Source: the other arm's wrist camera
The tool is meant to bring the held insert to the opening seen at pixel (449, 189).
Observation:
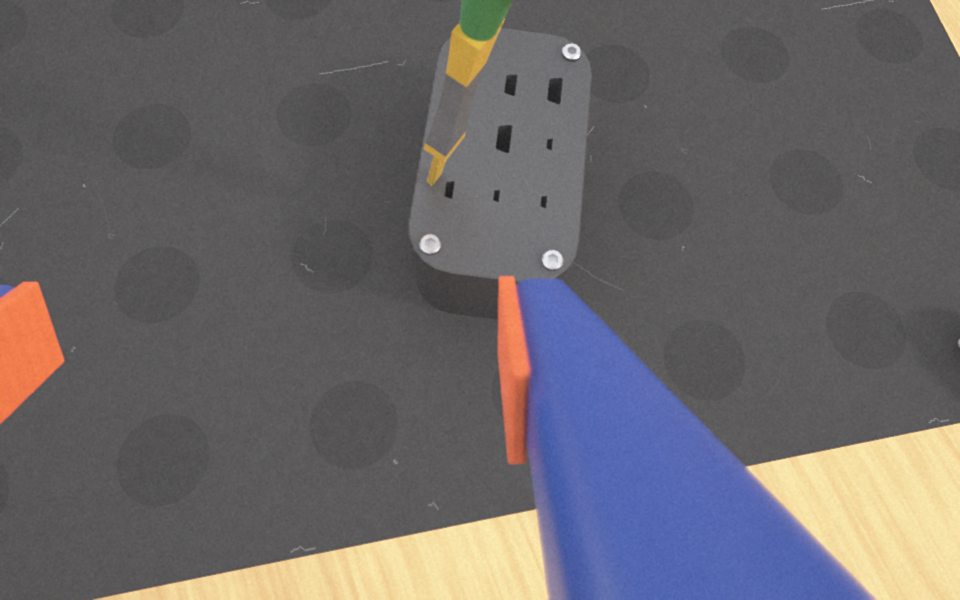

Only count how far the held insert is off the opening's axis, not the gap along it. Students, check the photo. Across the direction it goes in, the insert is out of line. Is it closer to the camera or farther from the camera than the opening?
Farther
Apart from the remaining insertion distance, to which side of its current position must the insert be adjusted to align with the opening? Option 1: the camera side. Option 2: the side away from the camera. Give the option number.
1
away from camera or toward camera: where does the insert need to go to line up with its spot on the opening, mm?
toward camera, 3 mm
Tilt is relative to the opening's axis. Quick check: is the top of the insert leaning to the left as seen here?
No.
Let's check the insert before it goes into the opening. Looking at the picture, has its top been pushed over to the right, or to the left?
Right
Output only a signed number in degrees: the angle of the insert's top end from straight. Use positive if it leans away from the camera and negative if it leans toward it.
-2
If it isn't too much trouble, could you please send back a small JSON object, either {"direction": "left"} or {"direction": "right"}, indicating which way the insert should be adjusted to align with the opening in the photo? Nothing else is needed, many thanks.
{"direction": "right"}
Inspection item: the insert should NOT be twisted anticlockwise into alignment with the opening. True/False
False
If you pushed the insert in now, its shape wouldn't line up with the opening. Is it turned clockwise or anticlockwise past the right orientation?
It's turned clockwise past it.
